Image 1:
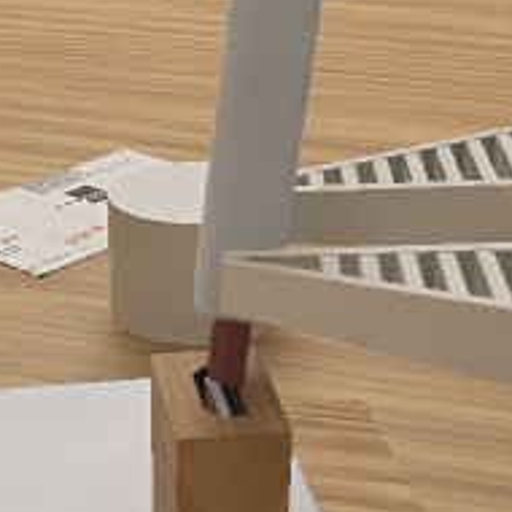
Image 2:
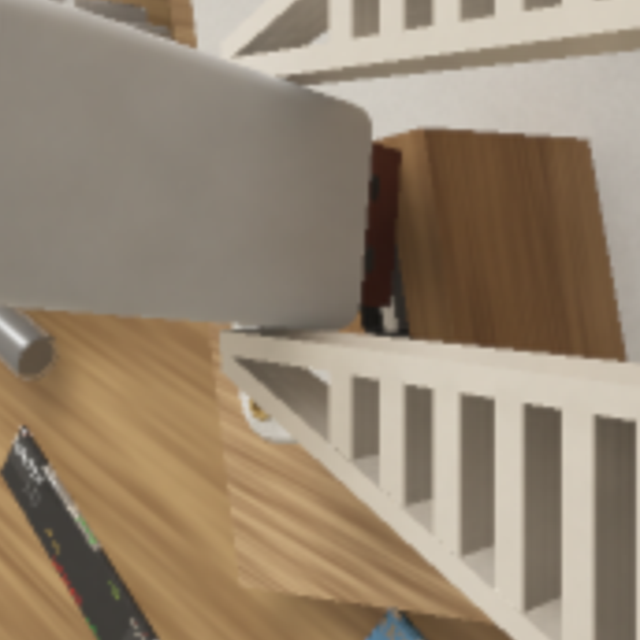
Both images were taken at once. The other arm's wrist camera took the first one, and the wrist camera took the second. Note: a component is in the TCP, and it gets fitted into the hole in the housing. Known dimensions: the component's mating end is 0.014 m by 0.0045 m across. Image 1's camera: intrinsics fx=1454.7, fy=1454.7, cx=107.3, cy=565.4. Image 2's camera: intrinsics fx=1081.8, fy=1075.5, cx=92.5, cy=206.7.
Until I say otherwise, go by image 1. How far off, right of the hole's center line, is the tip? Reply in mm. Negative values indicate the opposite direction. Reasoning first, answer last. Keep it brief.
Tip at (224, 368), hole at (218, 390)
Gap along the axis ≈ 1.2 mm
Pushed straight in, it lands at (224, 377)
Its miss has a component of 5.8 px right
Scale that way ≈ 7.88 px/mm
Offset = 5.8 / 7.88 = 0.7 mm
So: 0.7

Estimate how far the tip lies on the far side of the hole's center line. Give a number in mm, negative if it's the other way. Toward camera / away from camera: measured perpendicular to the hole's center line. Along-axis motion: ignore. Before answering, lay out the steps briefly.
Image 1: tip at (224, 368), hole at (218, 390)
Image 2: tip at (375, 228), hole at (376, 270)
Let g be the gap along the axis, d the offset away from image 1's camera, and s the offset to the right in image 1
s ≈ 0.7 mm
In image 1 it looks 2.8 mm out along the axis: 0.89 g + 0.45 d = 2.8
In image 2 it looks -3.8 mm across the axis (down is positive): -0.99 d + 0.1 s = -3.8
Solving: g = 1.2 mm, d = 3.9 mm
So: 3.9

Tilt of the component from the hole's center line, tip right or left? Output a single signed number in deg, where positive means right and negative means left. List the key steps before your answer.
Tip at (224, 368)
30 mm back along its center line: (256, 128)
If it were straight, that would be at (228, 134)
The difference has a component of 28.0 px right
At about 8.54 px/mm, that's 28.0 / 8.54 = 3.3 mm
Its back end leans asin(3.3 / 30) = 6° that way, so its tip points left
So: -6

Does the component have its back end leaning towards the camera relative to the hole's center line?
No

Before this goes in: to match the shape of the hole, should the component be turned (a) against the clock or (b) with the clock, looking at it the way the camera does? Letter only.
a

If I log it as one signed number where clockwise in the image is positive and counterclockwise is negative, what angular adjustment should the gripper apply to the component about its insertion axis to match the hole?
-10°
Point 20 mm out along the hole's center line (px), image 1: (220, 239)
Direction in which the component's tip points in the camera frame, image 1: [-0.09, 0.89, 0.45]
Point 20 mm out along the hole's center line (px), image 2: (218, 280)
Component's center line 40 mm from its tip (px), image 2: (43, 161)
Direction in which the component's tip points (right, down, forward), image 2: [0.71, 0.12, 0.69]
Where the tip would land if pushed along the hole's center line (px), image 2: (383, 228)
